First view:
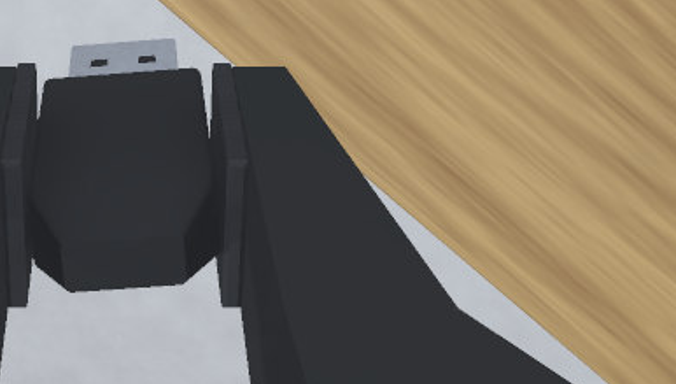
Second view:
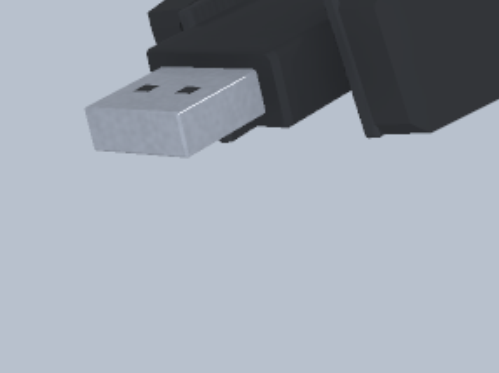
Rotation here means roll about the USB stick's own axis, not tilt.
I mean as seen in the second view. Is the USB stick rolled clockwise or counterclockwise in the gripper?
Clockwise
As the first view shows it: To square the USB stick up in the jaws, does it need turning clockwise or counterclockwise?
Clockwise
